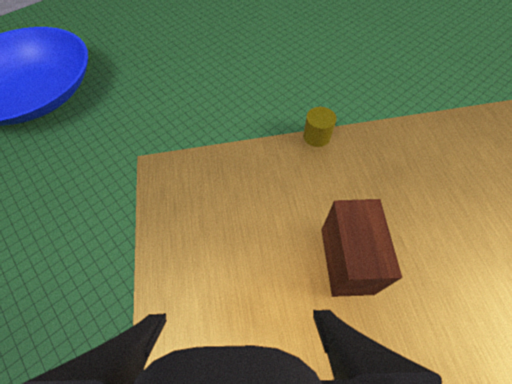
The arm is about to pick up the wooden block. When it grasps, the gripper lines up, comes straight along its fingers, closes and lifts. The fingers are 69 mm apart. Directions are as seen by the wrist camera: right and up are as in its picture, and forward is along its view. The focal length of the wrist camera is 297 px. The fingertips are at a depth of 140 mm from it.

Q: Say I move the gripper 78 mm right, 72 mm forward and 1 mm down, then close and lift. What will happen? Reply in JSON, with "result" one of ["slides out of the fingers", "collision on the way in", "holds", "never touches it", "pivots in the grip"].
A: {"result": "holds"}

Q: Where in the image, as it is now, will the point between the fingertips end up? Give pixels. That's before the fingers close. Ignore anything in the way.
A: [354, 274]

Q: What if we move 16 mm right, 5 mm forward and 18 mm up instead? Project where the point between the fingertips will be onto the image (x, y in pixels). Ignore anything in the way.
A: [272, 273]
